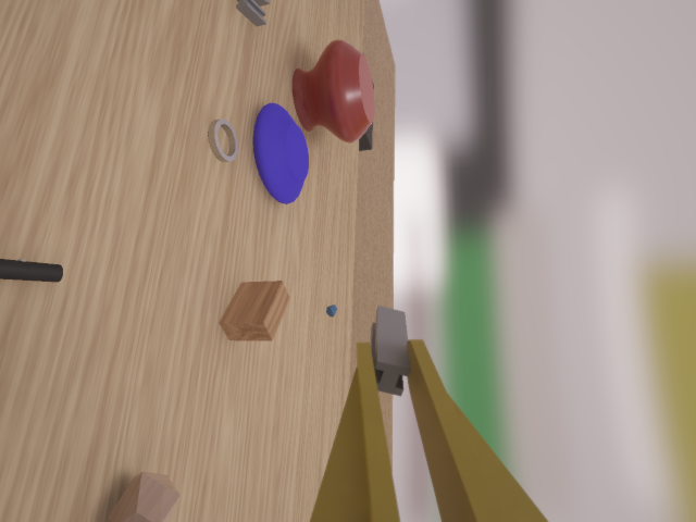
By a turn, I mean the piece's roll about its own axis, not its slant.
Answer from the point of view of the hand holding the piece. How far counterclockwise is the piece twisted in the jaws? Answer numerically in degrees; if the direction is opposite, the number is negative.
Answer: -15
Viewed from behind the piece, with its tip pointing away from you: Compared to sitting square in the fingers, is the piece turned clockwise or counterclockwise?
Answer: Clockwise
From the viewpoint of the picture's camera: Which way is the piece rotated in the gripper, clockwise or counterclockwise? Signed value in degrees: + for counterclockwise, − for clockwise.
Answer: -15
